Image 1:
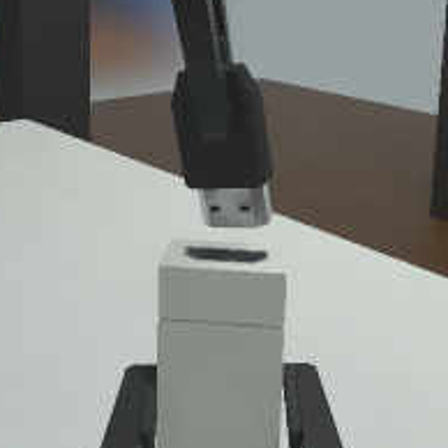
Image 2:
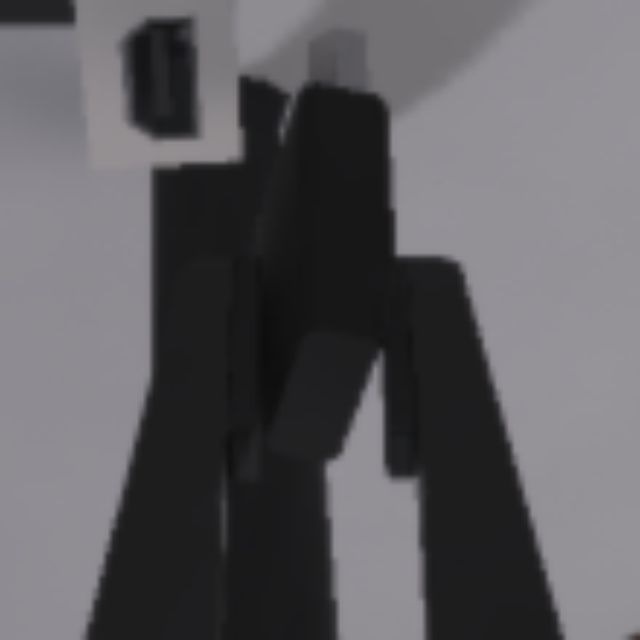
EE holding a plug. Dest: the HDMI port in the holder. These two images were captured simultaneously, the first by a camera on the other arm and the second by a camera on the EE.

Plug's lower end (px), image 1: [236, 223]
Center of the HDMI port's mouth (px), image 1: [225, 255]
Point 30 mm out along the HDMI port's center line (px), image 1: [230, 96]
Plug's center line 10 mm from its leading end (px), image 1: [228, 177]
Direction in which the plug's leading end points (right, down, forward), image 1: [0.15, 0.96, 0.22]
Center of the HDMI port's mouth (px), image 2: [160, 80]
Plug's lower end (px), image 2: [319, 89]
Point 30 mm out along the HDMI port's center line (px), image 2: [162, 406]
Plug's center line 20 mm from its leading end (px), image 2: [321, 264]
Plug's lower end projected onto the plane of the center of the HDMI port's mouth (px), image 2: [318, 77]
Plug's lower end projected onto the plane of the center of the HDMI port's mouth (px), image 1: [236, 229]
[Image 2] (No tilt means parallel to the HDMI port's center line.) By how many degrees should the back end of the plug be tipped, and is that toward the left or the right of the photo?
3.4°, toward the right.
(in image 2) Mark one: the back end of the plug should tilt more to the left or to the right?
right
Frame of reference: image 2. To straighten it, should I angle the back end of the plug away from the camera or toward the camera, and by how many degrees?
Away from the camera, 10.1 degrees
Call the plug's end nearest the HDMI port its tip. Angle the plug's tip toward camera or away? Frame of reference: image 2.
toward
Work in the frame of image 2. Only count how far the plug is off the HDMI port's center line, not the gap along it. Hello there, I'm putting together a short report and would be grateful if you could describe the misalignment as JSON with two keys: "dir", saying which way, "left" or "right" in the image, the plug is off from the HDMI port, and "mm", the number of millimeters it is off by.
{"dir": "right", "mm": 13.6}
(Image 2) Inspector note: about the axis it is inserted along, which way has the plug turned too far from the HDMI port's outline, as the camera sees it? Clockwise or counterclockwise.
clockwise
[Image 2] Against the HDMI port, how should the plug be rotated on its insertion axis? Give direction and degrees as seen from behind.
Anticlockwise 15.1°
